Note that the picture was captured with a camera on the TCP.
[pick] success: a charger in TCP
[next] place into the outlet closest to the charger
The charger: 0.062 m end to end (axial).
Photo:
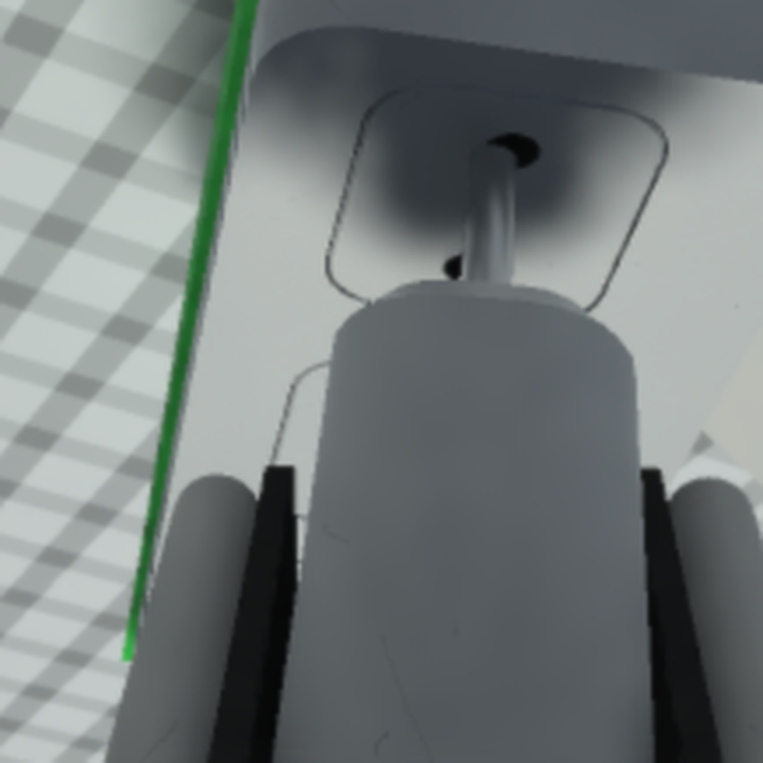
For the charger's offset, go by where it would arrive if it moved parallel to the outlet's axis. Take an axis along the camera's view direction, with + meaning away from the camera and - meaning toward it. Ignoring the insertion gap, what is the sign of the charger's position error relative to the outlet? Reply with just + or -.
-

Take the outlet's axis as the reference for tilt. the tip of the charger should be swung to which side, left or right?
left

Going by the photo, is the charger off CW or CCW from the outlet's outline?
It's off 12° CCW.

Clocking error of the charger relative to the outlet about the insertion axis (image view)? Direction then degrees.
CCW 12 deg
